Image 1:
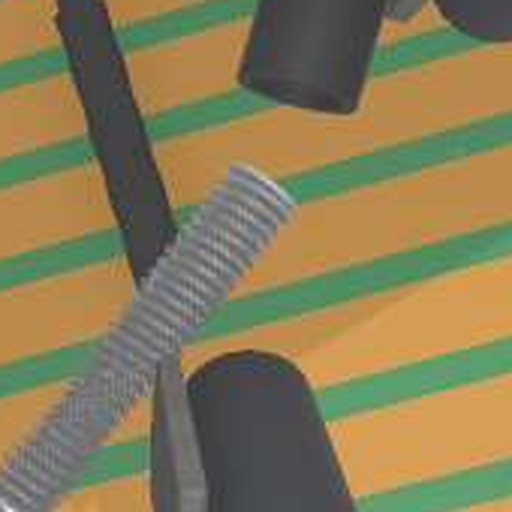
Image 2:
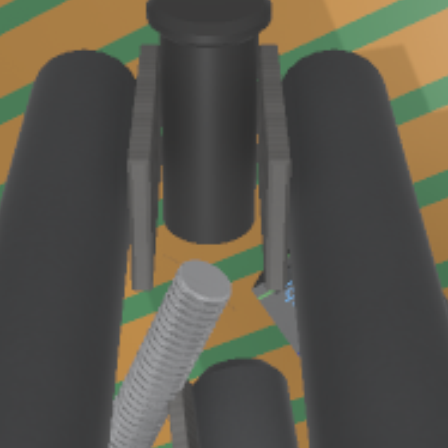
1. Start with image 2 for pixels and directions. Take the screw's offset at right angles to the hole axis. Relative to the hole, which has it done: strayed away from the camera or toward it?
toward
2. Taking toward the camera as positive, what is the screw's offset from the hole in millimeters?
1.3 mm
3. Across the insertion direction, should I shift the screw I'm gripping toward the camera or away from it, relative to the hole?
I should shift it away from the camera.
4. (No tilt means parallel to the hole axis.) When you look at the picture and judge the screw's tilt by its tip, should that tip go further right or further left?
The tip should go further left.
